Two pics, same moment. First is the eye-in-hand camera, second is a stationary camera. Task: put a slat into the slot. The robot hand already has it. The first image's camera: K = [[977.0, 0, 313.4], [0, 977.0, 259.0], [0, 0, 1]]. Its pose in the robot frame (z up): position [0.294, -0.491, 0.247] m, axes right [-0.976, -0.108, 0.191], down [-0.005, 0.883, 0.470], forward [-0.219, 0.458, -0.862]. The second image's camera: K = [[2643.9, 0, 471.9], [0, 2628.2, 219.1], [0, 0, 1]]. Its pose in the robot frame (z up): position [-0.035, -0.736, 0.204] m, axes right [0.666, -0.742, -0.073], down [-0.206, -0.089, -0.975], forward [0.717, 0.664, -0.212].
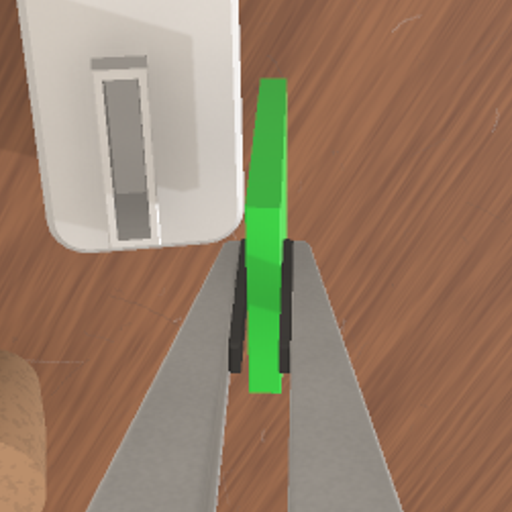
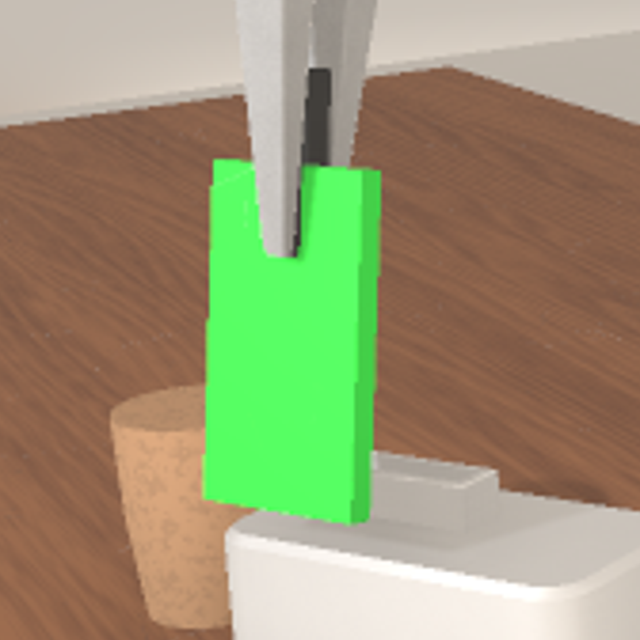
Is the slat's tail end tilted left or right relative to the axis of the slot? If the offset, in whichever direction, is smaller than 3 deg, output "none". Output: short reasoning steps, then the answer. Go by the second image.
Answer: Tip at (285, 510)
30 mm back along its center line: (290, 336)
If it were straight, that would be at (269, 341)
The difference has a component of 20.9 px right
At about 5.92 px/mm, that's 20.9 / 5.92 = 3.5 mm
Its tail end leans asin(3.5 / 30) = 7° that way, so its tip points left
Answer: right
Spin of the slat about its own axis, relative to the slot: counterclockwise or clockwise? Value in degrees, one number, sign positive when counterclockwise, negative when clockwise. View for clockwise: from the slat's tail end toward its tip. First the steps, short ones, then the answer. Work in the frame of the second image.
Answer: Across its tip, its midline runs from (213, 497) to (360, 523)
Matched to the slot, that would run from (213, 497) to (360, 523)
So it's rolled about 0°
Answer: 0
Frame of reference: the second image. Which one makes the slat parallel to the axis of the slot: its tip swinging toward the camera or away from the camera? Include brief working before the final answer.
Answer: If it were straight, the slat would be seen about 72° from end-on
It's seen about 80° from end-on
Its tail end leans 80 - 72 = 8° away from the camera, so its tip points toward the camera
Answer: away
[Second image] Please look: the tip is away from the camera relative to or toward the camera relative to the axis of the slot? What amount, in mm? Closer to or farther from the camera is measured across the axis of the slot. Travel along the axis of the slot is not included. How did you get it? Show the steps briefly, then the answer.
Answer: The second image: tip at (285, 510), slot at (393, 464)
The first image: tip at (274, 155), slot at (127, 163)
Let g be the gap along the axis, d the offset away from the second image's camera, and s the offset to the right in the second image
s ≈ -19.5 mm
In the second image it looks -6.2 mm out along the axis: 0.95 g + 0.3 d + 0.01 s = -6.2
In the first image it looks 29.6 mm across the axis (right is positive): -0.75 d - 0.66 s = 29.6
Solving: g = 0.7 mm, d = -22.3 mm
Answer: 22.3 mm toward
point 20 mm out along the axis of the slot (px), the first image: (130, 205)
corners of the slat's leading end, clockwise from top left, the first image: (260, 78), (286, 78), (286, 227), (262, 227)
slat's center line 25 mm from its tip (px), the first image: (270, 208)
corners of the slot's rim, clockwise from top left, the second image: (306, 458), (330, 447), (482, 470), (459, 482)
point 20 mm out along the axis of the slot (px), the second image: (384, 357)
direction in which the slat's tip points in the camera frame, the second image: [-0.03, 1.00, 0.07]
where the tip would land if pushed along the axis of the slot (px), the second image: (285, 513)
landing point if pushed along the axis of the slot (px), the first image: (273, 154)
